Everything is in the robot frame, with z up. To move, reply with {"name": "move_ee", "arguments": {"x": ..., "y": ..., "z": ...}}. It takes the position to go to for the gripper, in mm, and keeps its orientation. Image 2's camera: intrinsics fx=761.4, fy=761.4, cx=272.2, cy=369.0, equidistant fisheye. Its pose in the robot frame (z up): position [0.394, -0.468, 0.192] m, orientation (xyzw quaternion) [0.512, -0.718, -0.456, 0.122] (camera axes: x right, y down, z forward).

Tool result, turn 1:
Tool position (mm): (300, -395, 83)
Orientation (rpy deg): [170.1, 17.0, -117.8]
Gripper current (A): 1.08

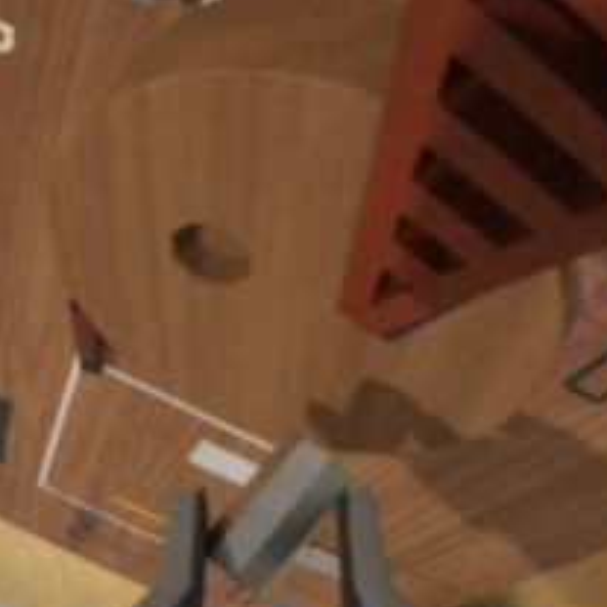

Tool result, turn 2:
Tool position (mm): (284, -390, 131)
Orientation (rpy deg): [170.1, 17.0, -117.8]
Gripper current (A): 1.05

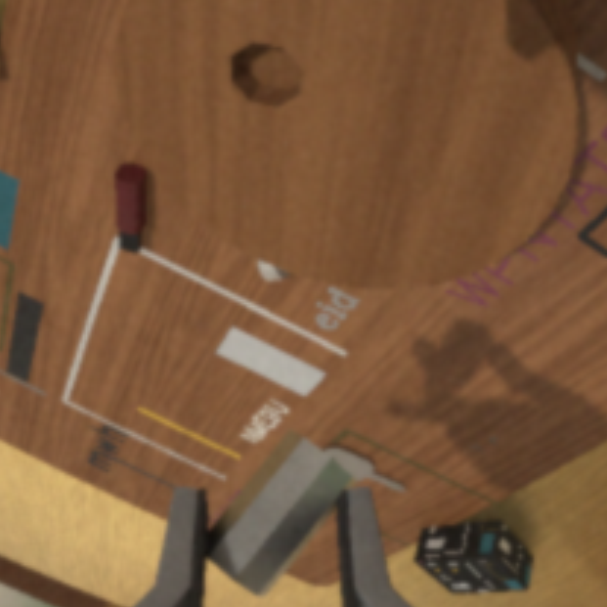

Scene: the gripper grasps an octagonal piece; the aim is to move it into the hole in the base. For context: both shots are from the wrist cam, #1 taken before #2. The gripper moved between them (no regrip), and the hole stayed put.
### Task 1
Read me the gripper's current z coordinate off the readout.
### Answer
131 mm

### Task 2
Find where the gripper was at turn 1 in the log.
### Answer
(300, -395, 83)

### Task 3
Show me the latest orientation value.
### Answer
[170.1, 17.0, -117.8]
